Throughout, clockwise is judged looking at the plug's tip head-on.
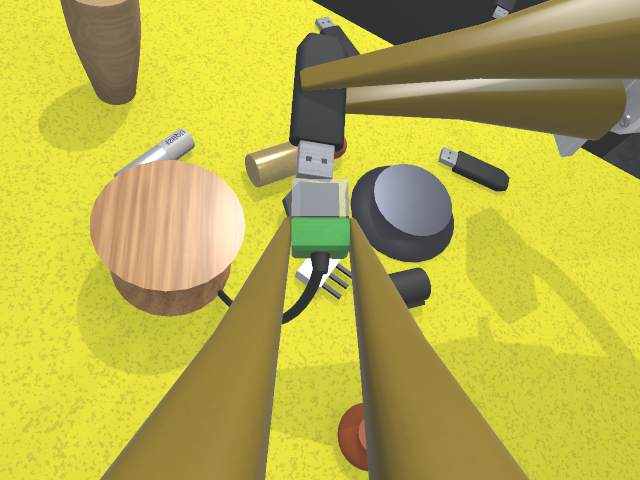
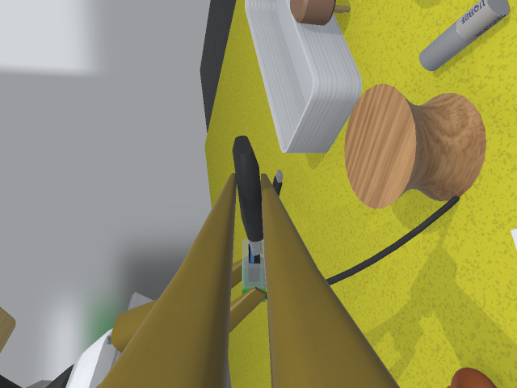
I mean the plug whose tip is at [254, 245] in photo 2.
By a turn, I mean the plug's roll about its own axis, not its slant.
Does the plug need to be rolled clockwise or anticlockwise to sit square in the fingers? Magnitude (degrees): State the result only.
Anticlockwise, 13 degrees
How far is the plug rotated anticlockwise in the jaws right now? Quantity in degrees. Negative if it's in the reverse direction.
-13
